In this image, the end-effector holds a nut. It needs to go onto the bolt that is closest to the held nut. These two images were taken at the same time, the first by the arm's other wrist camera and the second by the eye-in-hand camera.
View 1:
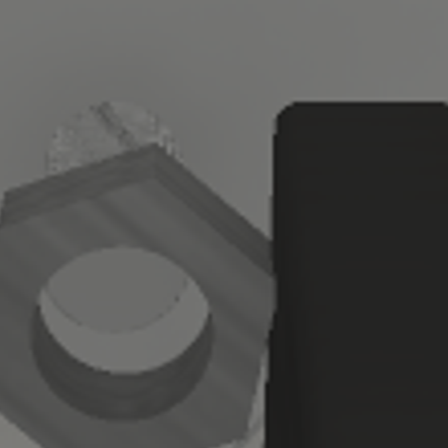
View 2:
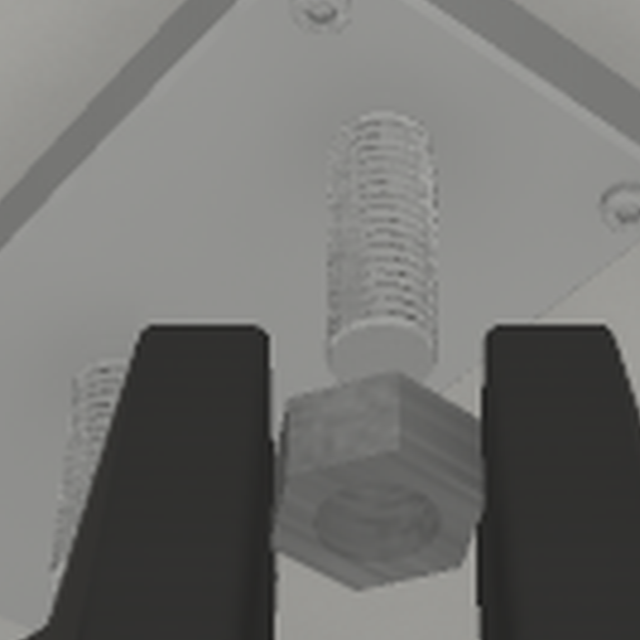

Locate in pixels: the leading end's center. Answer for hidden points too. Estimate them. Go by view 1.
(124, 290)

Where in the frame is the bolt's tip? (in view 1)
(114, 260)

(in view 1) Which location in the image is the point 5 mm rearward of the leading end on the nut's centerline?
(123, 316)

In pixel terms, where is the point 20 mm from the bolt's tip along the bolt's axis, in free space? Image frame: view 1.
(115, 351)

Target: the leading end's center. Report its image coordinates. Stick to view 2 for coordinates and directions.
(374, 442)

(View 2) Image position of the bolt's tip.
(382, 360)

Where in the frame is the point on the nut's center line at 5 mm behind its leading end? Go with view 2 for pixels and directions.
(376, 489)

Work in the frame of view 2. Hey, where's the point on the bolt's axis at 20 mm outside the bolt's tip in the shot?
(381, 551)

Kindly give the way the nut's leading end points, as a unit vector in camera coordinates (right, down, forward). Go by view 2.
[-0.02, -0.73, 0.68]

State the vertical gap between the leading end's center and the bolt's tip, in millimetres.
8.7 mm

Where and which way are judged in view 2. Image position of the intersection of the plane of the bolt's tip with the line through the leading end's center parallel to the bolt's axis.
(375, 363)

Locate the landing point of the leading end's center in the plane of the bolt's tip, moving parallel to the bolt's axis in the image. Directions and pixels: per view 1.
(124, 253)

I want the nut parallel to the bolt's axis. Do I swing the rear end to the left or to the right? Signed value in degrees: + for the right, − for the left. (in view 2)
-1

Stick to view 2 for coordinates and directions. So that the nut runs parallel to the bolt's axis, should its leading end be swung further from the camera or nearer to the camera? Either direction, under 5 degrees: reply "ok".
ok

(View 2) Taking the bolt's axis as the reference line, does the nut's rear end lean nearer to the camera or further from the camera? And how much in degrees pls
nearer, 2 degrees
